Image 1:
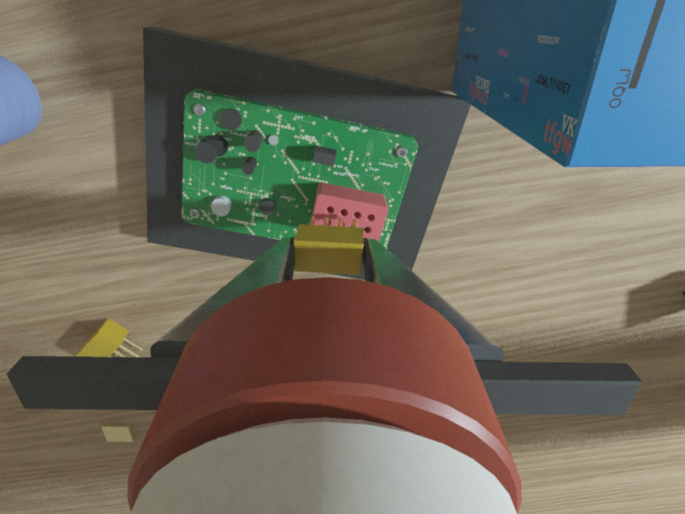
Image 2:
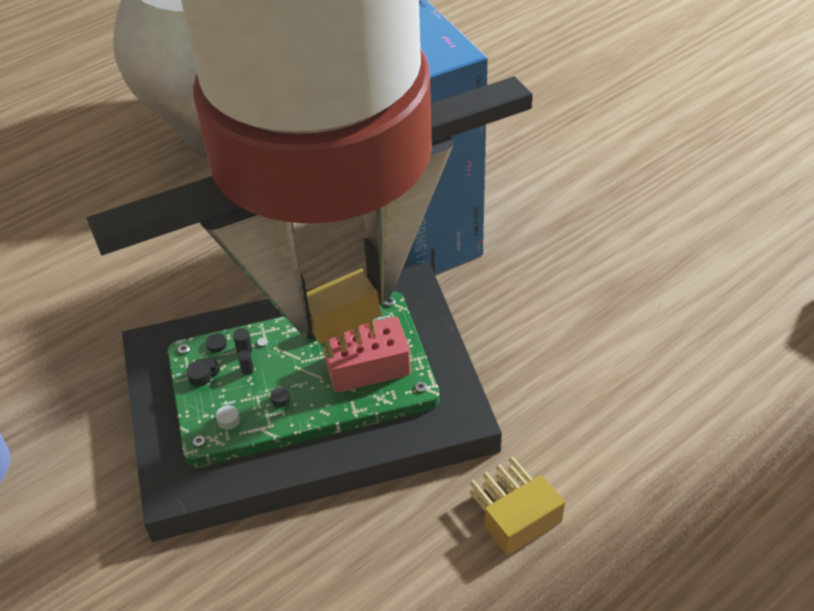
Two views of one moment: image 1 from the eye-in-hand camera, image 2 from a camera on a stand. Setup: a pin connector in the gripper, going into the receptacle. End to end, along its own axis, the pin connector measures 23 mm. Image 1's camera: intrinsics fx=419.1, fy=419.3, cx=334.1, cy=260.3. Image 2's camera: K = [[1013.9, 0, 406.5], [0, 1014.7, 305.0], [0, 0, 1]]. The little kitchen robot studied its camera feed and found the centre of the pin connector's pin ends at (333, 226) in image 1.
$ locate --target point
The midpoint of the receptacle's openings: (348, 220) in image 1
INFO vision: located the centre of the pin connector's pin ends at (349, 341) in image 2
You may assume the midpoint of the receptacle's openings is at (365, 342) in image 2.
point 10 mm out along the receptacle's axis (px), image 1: (349, 232)
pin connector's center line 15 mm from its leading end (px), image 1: (330, 246)
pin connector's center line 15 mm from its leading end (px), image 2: (341, 310)
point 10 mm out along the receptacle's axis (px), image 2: (363, 321)
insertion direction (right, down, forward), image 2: [0.04, 0.68, 0.73]
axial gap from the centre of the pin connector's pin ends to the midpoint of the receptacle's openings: 4.1 mm
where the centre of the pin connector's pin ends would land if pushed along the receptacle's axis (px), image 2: (350, 349)
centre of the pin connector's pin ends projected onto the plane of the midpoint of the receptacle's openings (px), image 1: (333, 221)
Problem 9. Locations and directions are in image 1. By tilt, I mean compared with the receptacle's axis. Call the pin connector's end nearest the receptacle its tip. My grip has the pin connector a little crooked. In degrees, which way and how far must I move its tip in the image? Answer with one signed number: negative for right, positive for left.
4°
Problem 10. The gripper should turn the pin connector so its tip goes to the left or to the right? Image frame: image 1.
So the tip goes to the left.
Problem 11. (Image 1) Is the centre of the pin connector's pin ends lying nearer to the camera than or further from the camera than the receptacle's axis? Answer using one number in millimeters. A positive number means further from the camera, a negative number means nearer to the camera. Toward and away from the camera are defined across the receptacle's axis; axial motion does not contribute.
0.2
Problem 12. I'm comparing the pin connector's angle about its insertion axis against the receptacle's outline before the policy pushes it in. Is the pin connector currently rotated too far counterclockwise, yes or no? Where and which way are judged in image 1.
Yes.
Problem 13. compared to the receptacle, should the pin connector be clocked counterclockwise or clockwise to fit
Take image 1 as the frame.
clockwise
